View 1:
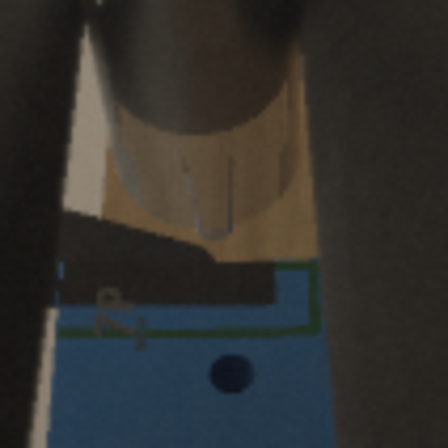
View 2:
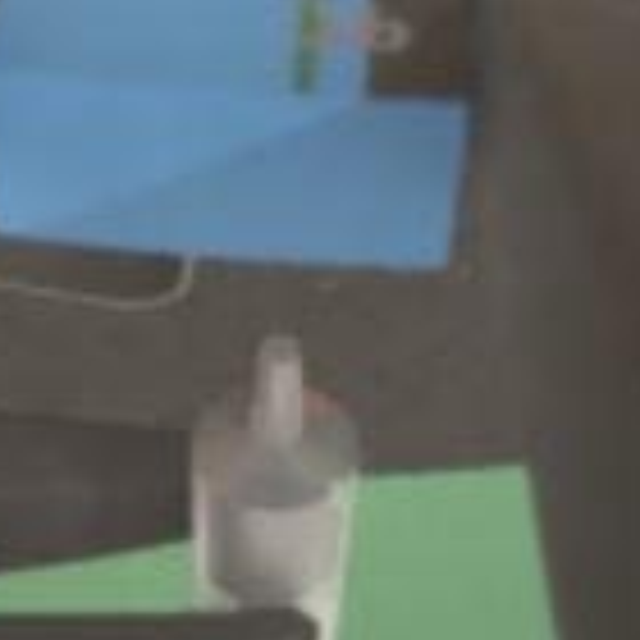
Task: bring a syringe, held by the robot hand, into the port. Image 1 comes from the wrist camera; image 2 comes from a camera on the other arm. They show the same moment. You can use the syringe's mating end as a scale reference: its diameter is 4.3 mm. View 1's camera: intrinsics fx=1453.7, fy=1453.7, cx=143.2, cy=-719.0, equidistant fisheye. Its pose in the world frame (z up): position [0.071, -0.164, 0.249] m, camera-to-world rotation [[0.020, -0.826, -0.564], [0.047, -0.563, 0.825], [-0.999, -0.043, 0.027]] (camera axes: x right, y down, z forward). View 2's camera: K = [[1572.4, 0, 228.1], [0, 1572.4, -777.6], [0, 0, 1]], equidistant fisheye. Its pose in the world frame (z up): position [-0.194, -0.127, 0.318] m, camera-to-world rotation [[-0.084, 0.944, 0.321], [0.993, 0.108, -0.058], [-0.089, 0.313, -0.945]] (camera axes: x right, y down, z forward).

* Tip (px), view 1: (214, 225)
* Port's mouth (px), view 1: (232, 373)
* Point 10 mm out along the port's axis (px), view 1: (229, 347)
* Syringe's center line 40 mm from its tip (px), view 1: (193, 11)
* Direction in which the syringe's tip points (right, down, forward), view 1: [0.07, 0.87, 0.48]
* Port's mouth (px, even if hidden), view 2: (241, 57)
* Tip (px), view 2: (280, 349)
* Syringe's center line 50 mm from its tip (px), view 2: (267, 593)
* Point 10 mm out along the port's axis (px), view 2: (240, 146)
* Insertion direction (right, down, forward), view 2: [0.01, -0.98, -0.22]
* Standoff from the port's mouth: 36.7 mm
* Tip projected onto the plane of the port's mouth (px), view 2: (292, 66)
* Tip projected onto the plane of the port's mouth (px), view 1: (226, 344)
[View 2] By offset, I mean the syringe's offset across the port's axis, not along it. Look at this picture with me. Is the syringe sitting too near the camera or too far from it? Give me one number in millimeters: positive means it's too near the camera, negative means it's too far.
+0.9 mm
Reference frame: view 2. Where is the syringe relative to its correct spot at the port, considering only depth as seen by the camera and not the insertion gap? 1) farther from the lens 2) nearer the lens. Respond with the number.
2
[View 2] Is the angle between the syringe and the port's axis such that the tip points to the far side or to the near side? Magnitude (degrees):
0 degrees
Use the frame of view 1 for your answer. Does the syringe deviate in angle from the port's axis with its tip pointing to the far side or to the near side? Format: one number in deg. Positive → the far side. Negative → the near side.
0
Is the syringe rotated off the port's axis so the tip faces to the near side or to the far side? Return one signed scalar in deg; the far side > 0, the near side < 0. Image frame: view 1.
0
